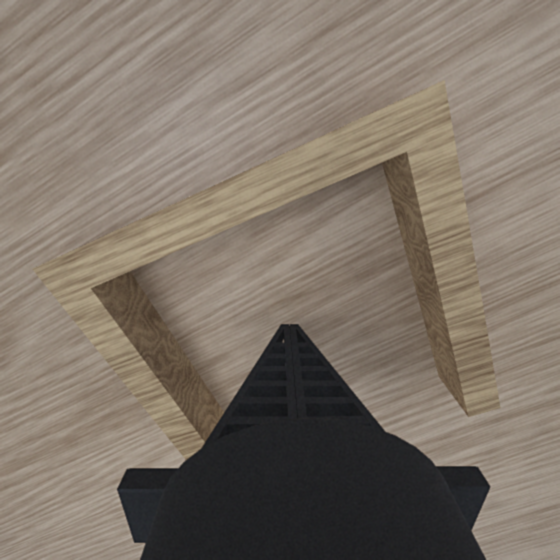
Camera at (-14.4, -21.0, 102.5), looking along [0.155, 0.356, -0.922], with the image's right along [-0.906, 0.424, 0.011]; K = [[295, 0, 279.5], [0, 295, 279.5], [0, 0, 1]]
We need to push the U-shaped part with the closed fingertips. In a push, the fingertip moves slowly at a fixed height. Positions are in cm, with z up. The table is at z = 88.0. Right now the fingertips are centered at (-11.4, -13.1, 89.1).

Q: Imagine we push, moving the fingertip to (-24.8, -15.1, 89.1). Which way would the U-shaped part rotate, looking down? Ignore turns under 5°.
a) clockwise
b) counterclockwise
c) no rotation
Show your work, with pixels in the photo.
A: The push goes from (289, 329) to (547, 181).
In the photo, it goes mostly right.
The center of mass is at (276, 294).
The push's line passes below the center of mass.
Pushing right, below the center of mass, turns it counterclockwise.
Answer: b
